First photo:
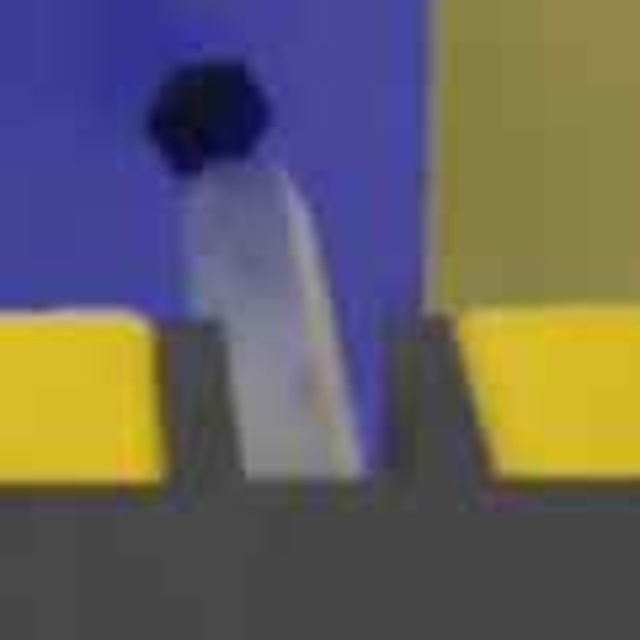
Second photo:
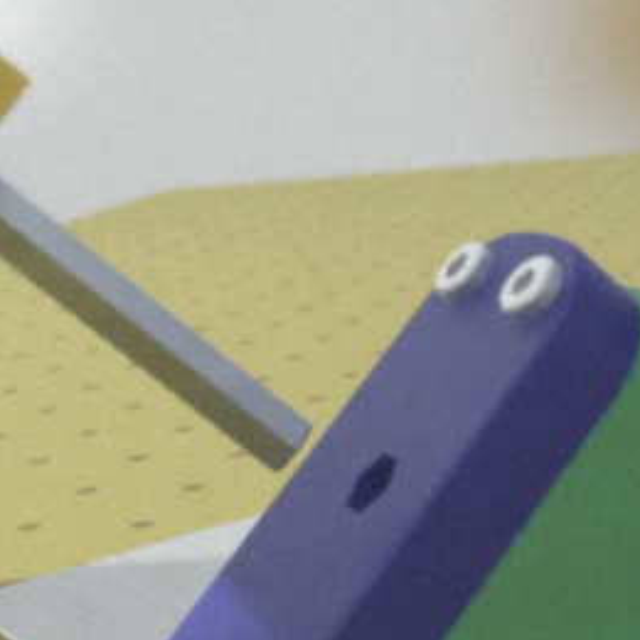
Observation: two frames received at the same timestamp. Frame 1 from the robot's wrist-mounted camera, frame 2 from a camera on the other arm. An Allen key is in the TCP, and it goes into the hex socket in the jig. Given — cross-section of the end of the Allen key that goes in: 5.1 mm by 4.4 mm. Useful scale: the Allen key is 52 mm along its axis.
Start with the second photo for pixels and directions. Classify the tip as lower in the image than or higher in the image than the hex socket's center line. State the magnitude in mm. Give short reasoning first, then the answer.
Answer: Tip at [293, 448], hex socket at [371, 483]
Gap along the axis ≈ 6.8 mm
Pushed straight in, it lands at [358, 501]
Its miss has a component of 22.5 px toward the bottom of the picture
Scale that way ≈ 13.51 px/mm
Offset = 22.5 / 13.51 = 1.7 mm
So: 1.7 mm lower

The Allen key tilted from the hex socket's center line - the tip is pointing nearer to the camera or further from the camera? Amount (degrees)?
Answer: 9° nearer

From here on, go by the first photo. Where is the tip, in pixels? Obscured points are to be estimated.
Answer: [243, 211]

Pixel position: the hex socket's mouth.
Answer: [208, 119]

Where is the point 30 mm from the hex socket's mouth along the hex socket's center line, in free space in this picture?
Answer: [386, 384]

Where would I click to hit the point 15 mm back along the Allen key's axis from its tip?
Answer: [266, 348]

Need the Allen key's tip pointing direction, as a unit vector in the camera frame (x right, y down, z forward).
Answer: [0.02, -0.46, 0.89]

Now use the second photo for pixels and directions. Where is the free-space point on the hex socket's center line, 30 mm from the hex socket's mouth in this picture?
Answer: [68, 238]

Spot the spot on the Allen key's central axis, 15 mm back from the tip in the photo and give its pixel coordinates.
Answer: [134, 324]

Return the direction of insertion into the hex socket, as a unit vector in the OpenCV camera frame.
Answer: [0.70, 0.64, 0.31]

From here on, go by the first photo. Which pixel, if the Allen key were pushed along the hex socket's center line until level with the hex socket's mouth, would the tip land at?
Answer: [209, 158]
